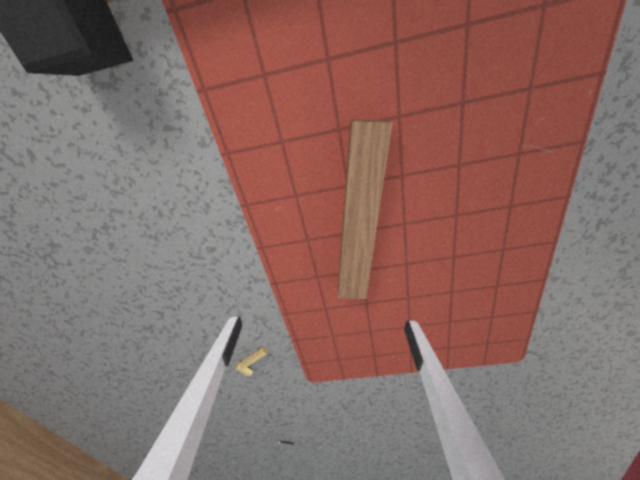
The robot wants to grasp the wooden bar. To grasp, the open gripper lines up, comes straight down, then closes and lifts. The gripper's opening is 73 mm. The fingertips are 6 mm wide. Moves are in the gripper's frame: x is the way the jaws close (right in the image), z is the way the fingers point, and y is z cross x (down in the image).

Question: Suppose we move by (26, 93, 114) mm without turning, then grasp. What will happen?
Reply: The fingers miss it, and close on air.

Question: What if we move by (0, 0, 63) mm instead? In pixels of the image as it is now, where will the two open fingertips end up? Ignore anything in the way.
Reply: (268, 247) and (379, 249)

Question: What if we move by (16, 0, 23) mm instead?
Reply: (284, 287) and (423, 290)

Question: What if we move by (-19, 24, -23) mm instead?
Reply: (190, 402) and (364, 407)

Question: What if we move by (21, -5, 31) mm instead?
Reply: (294, 271) and (429, 274)
